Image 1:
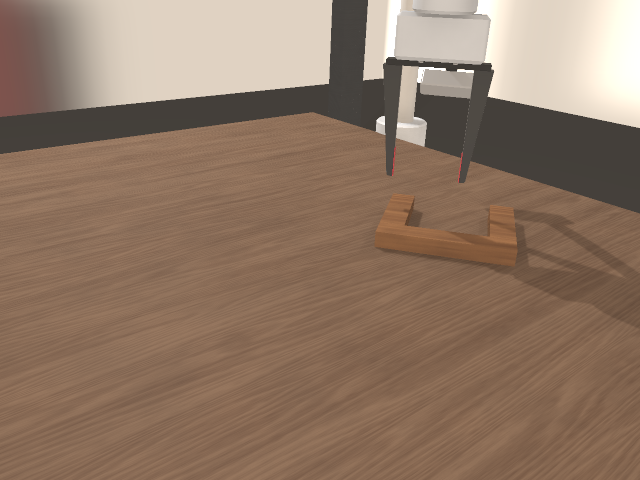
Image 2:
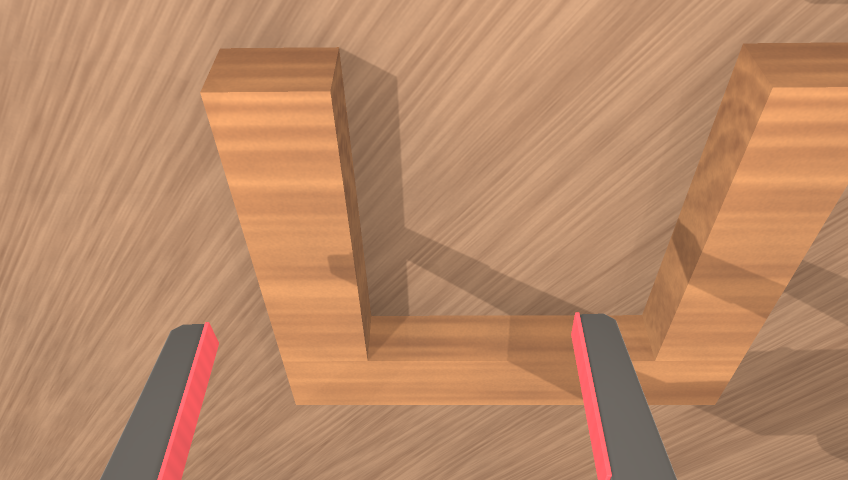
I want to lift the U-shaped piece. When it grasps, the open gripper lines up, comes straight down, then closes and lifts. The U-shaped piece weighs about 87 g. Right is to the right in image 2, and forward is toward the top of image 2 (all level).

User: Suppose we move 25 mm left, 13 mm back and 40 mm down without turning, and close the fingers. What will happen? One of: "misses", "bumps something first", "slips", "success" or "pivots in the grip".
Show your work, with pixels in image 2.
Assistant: Open fingertips: (164, 235) and (440, 226)
Their height above the table: 11 mm
Way in: clear.
The fingers overlap it by 6 mm from their tips.
Width at the pads: 25 mm
Once gripped, the pads press on it head-on.
Weight: about 87 g
Center of mass: (514, 292), 61 mm horizontally from the middle of where it's gripped
The pads can hold that.
Answer: success

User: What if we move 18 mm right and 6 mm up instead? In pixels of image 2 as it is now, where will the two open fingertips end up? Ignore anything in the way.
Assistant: (302, 357) and (675, 349)

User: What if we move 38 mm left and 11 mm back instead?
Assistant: (49, 362) and (381, 355)
